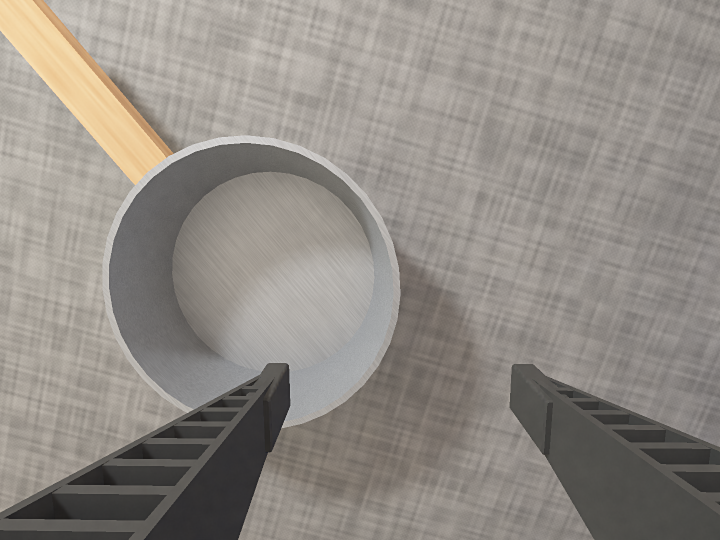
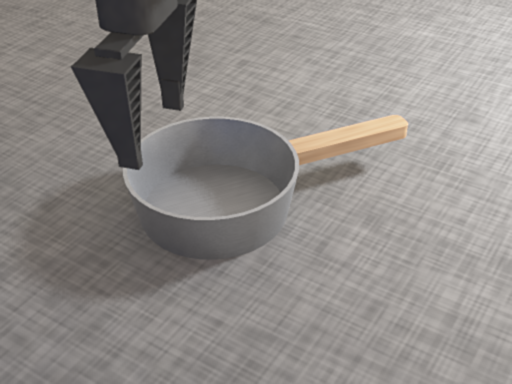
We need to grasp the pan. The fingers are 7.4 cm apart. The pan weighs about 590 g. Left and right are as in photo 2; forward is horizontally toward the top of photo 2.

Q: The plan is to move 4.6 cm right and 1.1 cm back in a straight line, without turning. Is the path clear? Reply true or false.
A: true
